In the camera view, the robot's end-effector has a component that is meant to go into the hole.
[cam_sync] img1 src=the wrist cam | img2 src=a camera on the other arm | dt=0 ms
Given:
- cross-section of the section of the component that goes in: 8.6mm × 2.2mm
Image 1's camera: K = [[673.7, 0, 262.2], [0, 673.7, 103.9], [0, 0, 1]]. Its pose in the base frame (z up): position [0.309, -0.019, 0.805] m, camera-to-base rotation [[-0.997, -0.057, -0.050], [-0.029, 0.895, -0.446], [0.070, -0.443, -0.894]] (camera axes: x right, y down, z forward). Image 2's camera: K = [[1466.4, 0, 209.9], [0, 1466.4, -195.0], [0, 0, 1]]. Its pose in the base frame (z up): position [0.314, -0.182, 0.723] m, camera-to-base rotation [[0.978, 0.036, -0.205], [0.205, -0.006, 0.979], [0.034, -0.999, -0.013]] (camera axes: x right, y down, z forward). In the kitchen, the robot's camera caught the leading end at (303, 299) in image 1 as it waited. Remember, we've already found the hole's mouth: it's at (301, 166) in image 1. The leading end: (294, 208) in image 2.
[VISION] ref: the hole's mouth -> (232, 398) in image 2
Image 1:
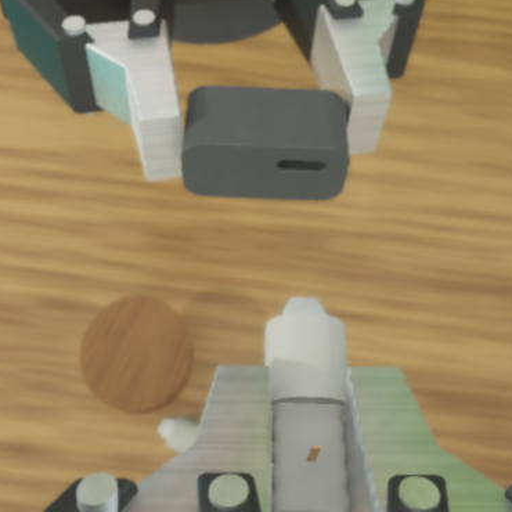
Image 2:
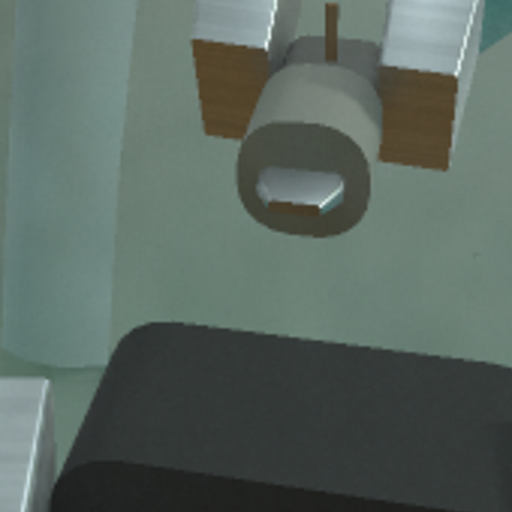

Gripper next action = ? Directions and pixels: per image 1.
It's lined up and straight, so push it straight in.
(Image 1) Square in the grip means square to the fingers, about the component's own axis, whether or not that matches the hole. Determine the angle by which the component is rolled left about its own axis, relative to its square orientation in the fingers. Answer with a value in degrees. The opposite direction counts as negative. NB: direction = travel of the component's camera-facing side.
-3
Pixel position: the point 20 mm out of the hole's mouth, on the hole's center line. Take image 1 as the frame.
(304, 253)
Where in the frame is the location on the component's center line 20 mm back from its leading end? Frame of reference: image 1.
(307, 418)
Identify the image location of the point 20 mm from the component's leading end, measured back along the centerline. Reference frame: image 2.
(322, 113)
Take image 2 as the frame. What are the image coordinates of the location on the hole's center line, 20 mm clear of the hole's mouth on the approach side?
(274, 256)
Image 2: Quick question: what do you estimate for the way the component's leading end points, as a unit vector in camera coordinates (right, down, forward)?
[-0.21, 0.26, -0.94]
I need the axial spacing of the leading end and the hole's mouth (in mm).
28.9
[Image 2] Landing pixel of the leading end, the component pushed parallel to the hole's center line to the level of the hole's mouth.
(237, 402)
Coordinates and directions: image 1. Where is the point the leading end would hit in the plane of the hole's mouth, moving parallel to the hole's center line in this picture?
(299, 167)
